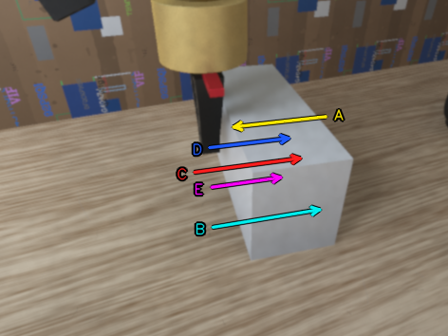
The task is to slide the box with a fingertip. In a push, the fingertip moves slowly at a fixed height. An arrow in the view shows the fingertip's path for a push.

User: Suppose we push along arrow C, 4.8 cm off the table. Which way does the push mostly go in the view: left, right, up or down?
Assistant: right

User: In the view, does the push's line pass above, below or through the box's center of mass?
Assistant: Below it

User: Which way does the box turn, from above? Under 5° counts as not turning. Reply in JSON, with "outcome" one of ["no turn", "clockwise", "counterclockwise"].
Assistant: {"outcome": "counterclockwise"}
